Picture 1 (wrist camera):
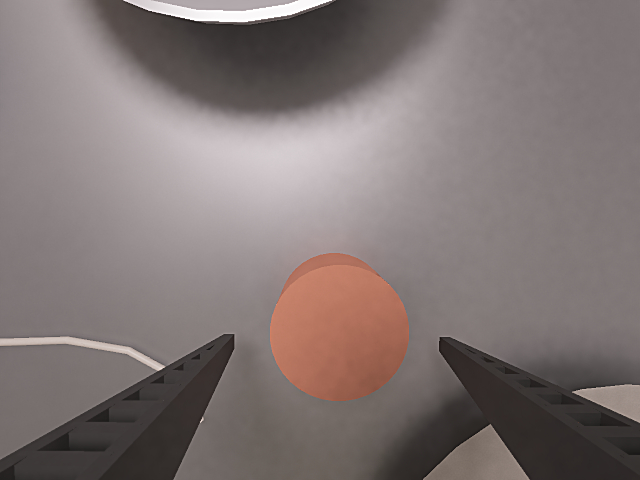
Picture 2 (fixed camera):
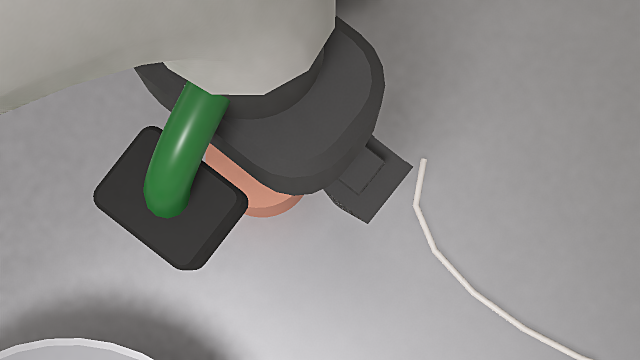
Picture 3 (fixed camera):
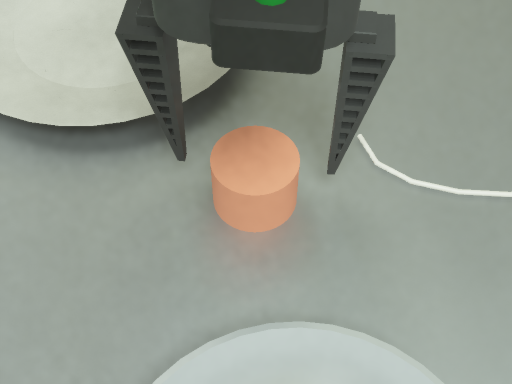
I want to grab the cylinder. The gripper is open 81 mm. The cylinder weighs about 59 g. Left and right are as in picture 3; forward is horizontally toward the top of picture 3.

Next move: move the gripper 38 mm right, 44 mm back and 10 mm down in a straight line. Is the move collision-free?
No.
